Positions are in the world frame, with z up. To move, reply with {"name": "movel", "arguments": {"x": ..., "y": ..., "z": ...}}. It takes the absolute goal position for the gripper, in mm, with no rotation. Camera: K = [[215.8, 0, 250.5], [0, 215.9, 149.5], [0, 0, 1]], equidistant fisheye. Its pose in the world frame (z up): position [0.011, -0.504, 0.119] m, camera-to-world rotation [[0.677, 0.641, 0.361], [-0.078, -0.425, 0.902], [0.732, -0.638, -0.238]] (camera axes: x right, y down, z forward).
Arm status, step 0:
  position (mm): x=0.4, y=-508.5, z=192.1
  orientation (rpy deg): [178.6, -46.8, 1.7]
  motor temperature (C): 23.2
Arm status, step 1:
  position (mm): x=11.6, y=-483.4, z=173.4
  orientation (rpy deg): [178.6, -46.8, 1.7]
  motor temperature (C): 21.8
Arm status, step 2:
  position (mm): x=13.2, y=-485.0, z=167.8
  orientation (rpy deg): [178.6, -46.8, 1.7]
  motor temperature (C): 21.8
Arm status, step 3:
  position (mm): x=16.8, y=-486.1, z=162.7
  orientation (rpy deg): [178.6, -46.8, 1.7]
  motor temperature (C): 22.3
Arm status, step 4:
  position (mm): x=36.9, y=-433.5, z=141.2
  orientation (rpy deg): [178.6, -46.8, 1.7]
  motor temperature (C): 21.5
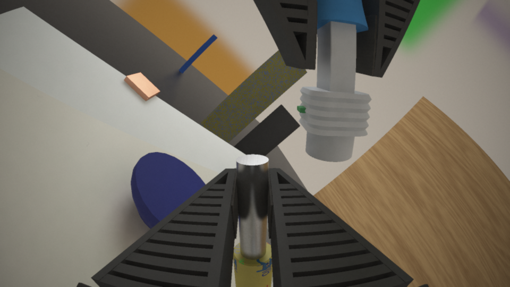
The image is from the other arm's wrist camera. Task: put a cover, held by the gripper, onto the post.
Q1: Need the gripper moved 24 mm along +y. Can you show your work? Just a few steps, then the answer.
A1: Now at x=36.9, y=-433.5, z=141.2
Move by x=0.0, y=24.0, z=0.0
x: 36.9 + 0.0 = 36.9
y: -433.5 + 24.0 = -409.5
z: 141.2 + 0.0 = 141.2
Answer: {"name": "movel", "arguments": {"x": 36.9, "y": -409.5, "z": 141.2}}
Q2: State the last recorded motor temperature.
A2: 21.5 C
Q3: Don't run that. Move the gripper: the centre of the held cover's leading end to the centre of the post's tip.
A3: {"name": "movel", "arguments": {"x": 18.4, "y": -433.4, "z": 118.8}}
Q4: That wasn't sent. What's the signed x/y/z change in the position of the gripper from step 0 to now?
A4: x=36.5, y=75.0, z=-50.9
